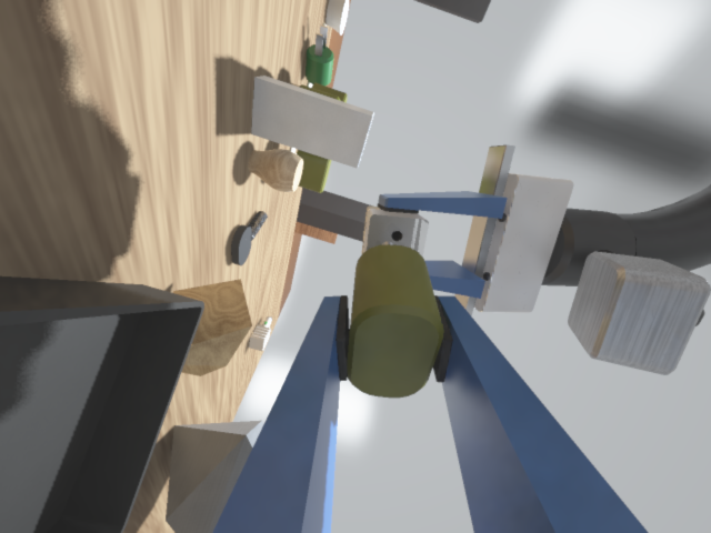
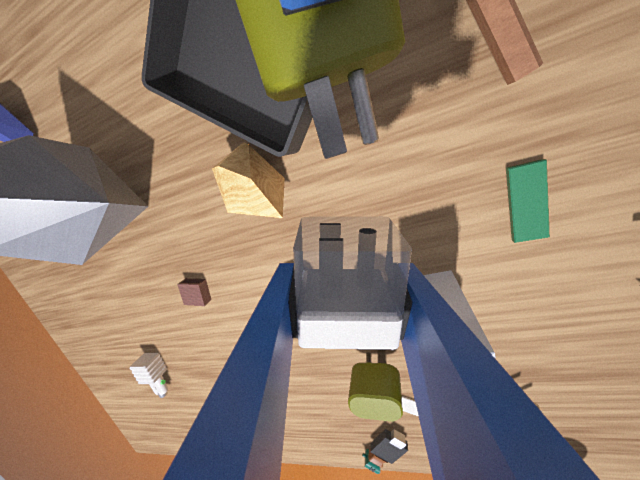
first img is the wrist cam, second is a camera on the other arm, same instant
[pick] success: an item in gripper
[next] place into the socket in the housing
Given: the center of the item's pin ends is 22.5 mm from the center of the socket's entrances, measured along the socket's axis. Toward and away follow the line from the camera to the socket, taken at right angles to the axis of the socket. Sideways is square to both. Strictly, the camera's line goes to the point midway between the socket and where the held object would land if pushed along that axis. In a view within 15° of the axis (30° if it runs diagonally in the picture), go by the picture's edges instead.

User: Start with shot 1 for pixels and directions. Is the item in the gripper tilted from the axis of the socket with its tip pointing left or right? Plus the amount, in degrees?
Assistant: right, 10°
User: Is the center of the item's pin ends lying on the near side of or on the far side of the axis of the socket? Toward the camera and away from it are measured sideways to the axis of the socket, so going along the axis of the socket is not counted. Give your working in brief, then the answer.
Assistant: Shot 1: tip at [385, 258], socket at [395, 247]
Shot 2: tip at [351, 149], socket at [347, 231]
Let g be the gap along the axis, d the offset away from shot 1's camera, and s the offset to the right in shot 1
s ≈ -5.8 mm
In shot 1 it looks 1.9 mm out along the axis: 0.3 g + 0.95 d + 0.07 s = 1.9
In shot 2 it looks 23.7 mm out along the axis: 0.93 g - 0.22 d - 0.29 s = 23.7
Solving: g = 22.6 mm, d = -4.7 mm
Answer: near side
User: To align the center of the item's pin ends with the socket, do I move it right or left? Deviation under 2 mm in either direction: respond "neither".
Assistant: right
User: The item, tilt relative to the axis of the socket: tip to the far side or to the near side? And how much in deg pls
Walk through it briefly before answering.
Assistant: Tip at [385, 258]
30 mm back along its center line: [388, 310]
If it were straight, that would be at [396, 288]
The difference has a component of 19.2 px to the far side
At about 2.94 px/mm, that's 19.2 / 2.94 = 6.5 mm
Its tail end leans asin(6.5 / 30) = 13° that way, so its tip points to the near side
Answer: near side, 13°
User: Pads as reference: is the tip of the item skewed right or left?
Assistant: right
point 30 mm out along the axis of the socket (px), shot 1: [406, 268]
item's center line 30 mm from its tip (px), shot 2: [322, 30]
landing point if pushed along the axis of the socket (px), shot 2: [349, 222]
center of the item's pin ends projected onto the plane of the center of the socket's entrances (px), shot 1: [380, 244]
